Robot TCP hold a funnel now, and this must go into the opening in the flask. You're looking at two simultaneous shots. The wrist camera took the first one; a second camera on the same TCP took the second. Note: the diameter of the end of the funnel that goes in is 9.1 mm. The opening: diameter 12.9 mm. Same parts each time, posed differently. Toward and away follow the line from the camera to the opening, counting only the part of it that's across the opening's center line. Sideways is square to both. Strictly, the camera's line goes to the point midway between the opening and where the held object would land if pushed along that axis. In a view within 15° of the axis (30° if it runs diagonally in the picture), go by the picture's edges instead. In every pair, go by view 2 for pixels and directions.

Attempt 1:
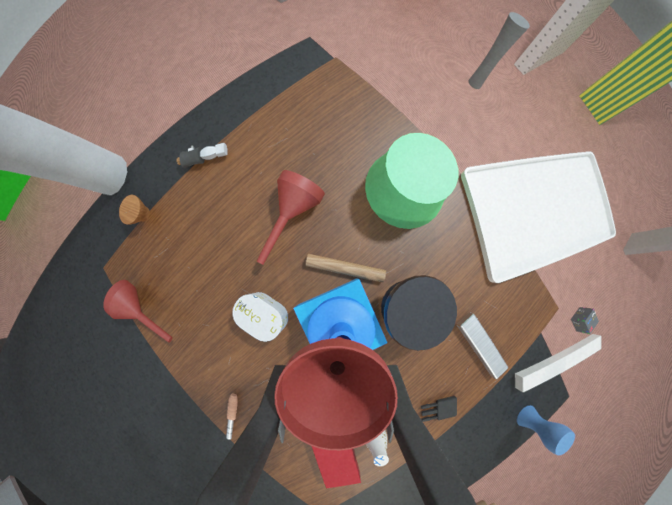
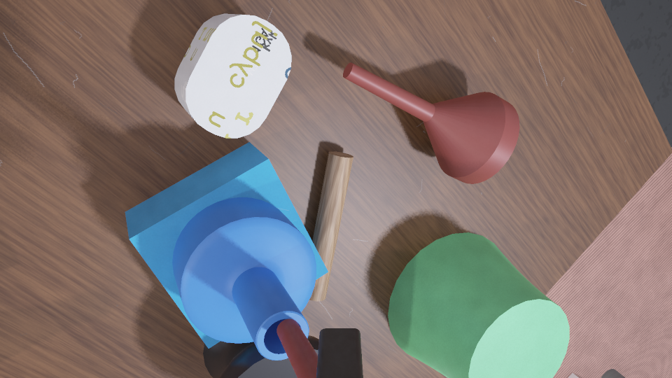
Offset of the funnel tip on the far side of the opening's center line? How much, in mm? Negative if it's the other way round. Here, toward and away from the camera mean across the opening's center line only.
-1.8
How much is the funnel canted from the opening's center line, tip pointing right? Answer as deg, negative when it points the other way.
1
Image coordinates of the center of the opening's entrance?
(283, 336)
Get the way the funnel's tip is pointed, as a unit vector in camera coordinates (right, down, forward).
[-0.36, -0.28, 0.89]

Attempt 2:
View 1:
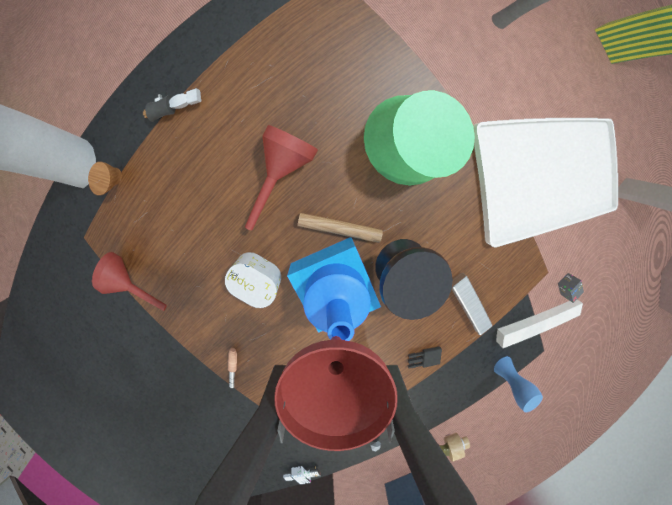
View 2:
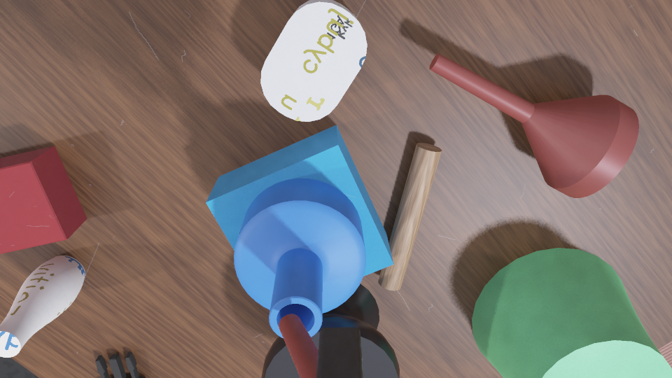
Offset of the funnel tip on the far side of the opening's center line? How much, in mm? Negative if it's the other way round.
-3.5
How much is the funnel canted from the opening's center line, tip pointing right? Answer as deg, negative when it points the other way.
-18
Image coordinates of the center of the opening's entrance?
(295, 319)
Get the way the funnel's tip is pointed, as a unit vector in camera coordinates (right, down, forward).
[-0.35, -0.30, 0.89]

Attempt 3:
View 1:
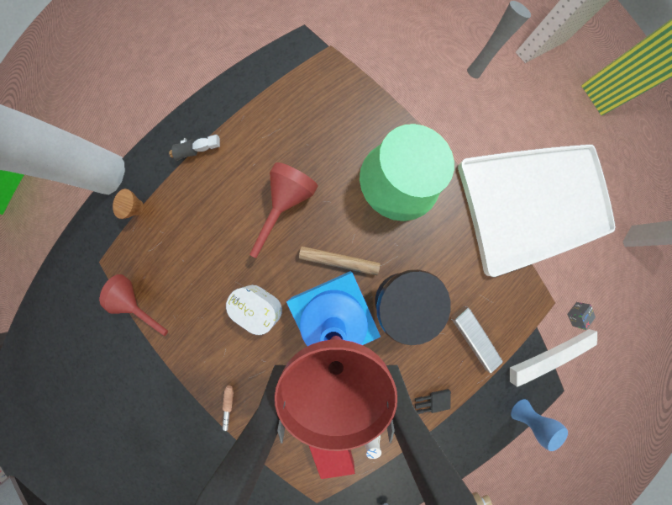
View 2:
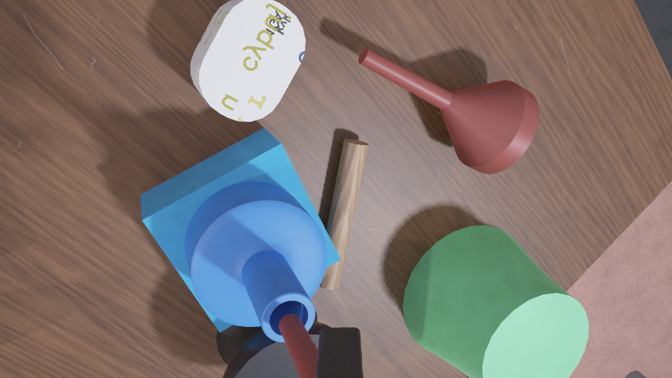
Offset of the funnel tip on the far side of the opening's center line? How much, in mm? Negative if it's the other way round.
1.6
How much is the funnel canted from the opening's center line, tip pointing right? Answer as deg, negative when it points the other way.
0
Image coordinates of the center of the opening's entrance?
(289, 318)
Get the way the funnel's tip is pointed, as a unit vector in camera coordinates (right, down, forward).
[-0.35, -0.30, 0.89]

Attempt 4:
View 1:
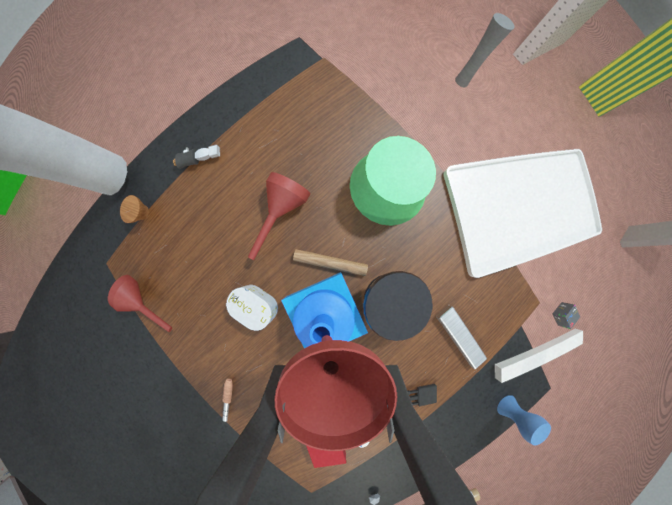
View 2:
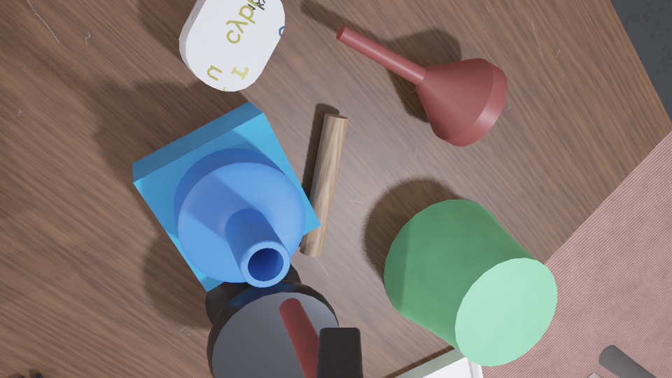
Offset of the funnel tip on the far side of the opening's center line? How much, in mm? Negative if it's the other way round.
5.4
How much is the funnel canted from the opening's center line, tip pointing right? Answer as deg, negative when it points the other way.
2
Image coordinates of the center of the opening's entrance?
(265, 264)
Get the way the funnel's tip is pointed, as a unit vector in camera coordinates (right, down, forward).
[-0.34, -0.37, 0.86]

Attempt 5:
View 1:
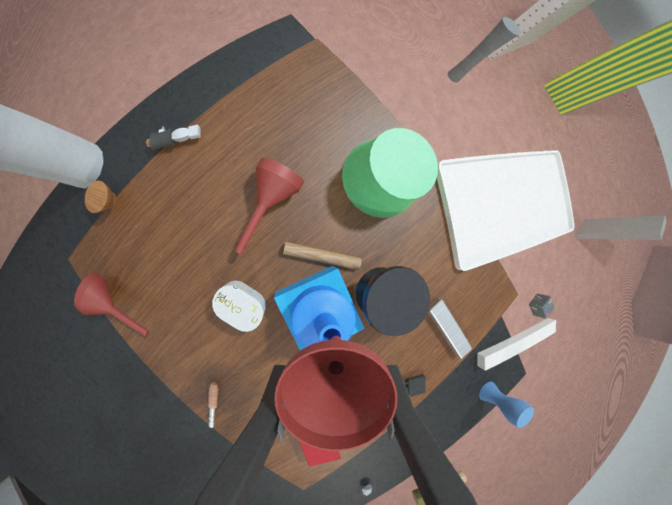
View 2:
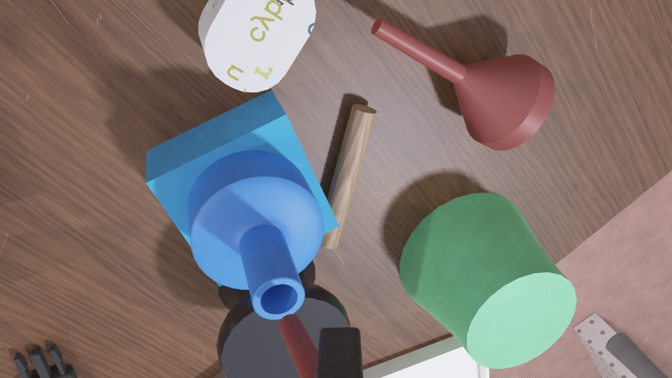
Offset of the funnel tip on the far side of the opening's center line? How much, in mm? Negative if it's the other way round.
1.0
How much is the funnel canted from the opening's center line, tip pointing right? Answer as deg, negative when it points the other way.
-5
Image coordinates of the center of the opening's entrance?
(279, 299)
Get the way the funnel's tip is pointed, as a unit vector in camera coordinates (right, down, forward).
[-0.35, -0.30, 0.89]
